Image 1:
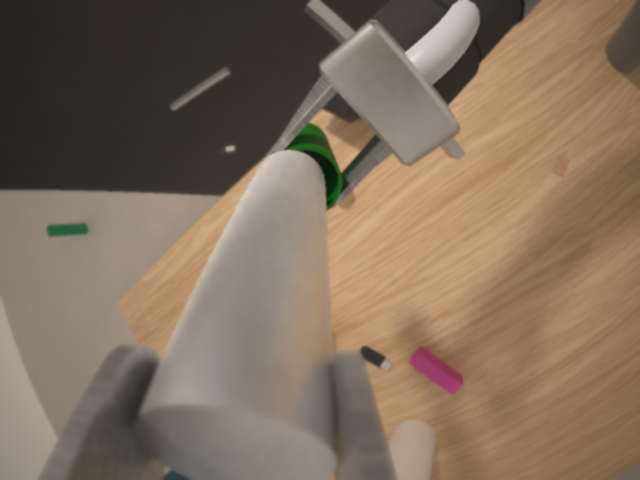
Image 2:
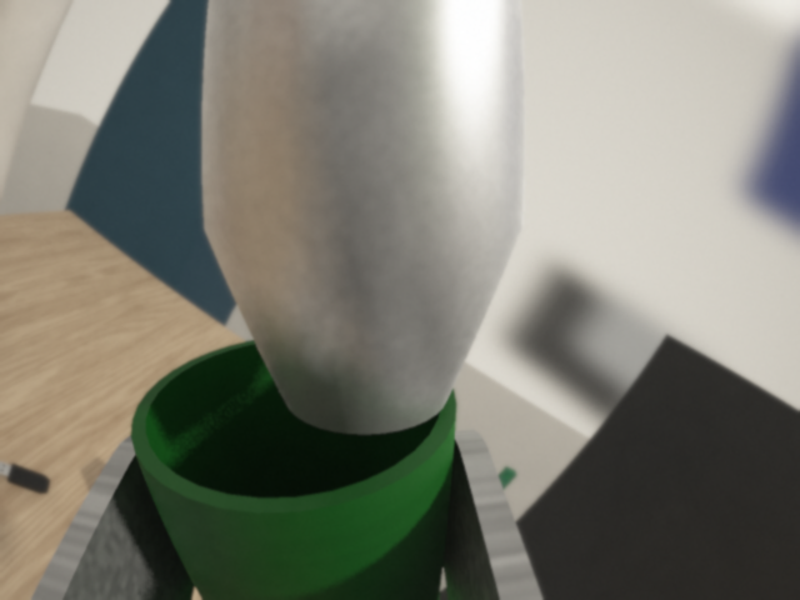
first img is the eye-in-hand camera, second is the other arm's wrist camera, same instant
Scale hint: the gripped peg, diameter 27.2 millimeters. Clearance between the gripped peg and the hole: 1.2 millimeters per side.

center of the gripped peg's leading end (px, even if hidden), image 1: [292, 171]
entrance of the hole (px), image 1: [304, 183]
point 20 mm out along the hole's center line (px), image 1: [305, 199]
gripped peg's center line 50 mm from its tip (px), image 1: [280, 223]
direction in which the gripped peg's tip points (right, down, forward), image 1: [0.01, -0.47, 0.88]
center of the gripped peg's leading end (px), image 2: [366, 390]
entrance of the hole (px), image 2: [290, 395]
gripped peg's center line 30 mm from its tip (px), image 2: [364, 65]
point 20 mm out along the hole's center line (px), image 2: [271, 187]
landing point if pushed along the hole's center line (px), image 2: [366, 395]
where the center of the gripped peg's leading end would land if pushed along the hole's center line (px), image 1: [292, 171]

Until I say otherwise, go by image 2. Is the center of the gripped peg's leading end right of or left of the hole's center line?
right

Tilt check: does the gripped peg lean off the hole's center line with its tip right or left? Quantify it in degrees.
left, 1°

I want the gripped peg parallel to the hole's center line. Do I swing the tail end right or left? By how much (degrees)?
left, 1°

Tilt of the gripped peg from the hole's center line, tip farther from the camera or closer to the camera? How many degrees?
closer, 3°

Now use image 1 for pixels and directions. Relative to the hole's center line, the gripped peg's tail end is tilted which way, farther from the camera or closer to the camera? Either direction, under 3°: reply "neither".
neither

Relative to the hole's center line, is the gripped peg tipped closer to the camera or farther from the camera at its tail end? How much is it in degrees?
farther, 1°
